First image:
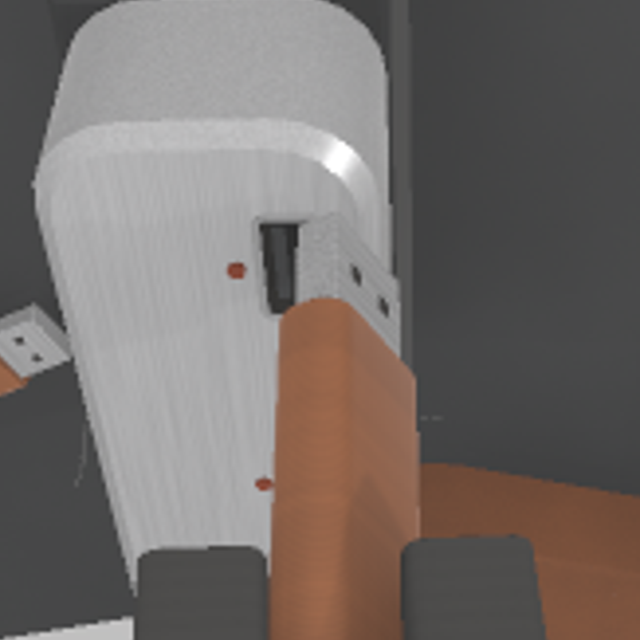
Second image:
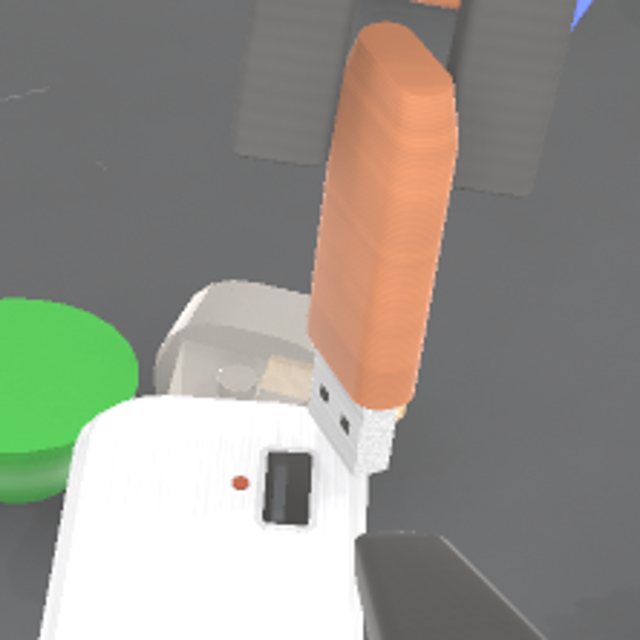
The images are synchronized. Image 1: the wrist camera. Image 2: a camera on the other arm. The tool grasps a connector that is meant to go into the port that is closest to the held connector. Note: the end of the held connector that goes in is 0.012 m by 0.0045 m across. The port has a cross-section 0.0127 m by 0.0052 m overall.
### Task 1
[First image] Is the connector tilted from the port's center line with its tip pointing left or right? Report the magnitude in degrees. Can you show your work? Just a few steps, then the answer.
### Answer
Tip at (349, 254)
30 mm back along its center line: (348, 513)
If it were straight, that would be at (333, 498)
The difference has a component of 16.7 px right
At about 11.8 px/mm, that's 16.7 / 11.8 = 1.4 mm
Its rear end leans asin(1.4 / 30) = 3° that way, so its tip points left
So: 3° left
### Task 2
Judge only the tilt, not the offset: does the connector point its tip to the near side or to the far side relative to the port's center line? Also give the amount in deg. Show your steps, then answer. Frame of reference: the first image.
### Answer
If it were straight, the connector would be seen about 43° from end-on
It's seen about 47° from end-on
Its rear end leans 47 - 43 = 4° to the far side, so its tip points to the near side
So: 4° to the near side
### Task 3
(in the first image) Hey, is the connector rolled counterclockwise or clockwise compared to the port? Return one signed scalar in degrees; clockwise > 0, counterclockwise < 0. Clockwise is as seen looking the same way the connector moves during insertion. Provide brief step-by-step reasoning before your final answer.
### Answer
Across its tip, its midline runs from (329, 262) to (369, 246)
Matched to the port, that would run from (326, 255) to (372, 253)
So it's rolled about 28° counterclockwise
So: -28
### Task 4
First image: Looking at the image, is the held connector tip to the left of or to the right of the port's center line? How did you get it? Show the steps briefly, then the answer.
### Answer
Tip at (349, 254), port at (289, 268)
Gap along the axis ≈ 3.4 mm
Pushed straight in, it lands at (351, 230)
Its miss has a component of 57.7 px right
Scale that way ≈ 10.08 px/mm
Offset = 57.7 / 10.08 = 5.7 mm
So: right
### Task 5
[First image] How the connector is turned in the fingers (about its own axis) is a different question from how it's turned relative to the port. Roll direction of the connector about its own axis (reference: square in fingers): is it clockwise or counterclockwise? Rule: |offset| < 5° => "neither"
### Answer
counterclockwise
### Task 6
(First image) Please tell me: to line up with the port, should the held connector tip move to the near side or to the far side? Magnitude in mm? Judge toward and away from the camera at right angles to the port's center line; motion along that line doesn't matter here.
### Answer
5.8 mm to the far side
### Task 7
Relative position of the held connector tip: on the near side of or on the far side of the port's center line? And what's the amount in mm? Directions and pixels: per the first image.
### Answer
5.8 mm to the near side
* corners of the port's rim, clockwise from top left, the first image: (258, 221), (312, 220), (319, 313), (269, 313)
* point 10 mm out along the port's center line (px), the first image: (282, 340)
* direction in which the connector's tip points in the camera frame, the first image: [0.05, -0.82, 0.57]
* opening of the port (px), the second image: (287, 487)
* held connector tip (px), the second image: (347, 440)
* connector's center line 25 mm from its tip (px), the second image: (372, 272)
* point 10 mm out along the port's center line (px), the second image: (292, 420)
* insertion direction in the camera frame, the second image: [0.00, 0.76, 0.64]
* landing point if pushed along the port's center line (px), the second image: (344, 463)
